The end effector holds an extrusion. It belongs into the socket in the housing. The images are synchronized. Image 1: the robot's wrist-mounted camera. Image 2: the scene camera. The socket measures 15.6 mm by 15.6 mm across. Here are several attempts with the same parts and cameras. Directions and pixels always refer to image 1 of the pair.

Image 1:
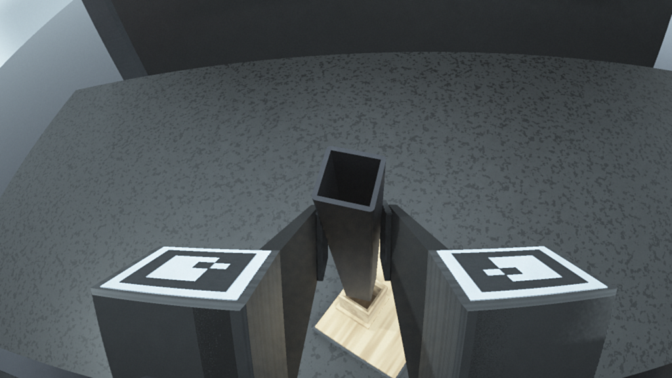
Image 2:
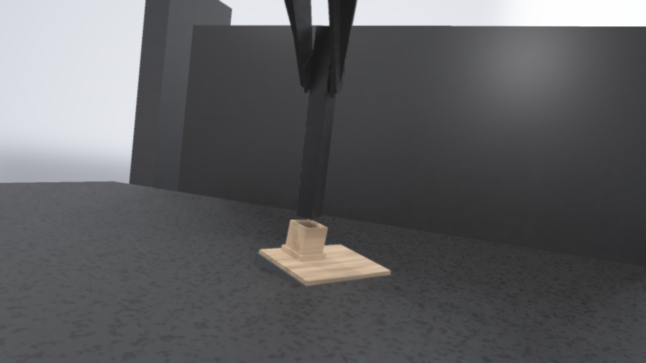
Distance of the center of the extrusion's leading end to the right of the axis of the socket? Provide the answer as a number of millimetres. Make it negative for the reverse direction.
-1.7
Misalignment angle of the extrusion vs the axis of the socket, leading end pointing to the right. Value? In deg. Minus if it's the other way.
2
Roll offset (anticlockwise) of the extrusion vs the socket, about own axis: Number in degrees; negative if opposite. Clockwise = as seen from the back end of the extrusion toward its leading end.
20

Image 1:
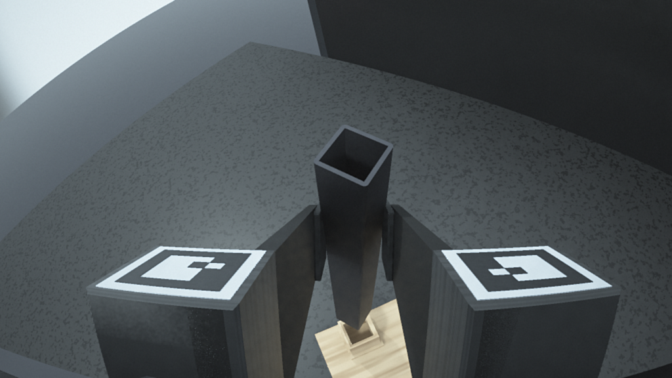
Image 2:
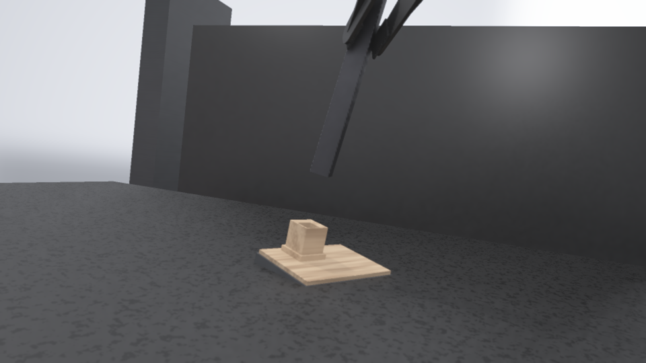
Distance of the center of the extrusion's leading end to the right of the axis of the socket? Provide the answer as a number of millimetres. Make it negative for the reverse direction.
0.7
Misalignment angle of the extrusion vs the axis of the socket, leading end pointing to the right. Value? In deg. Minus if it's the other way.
-5
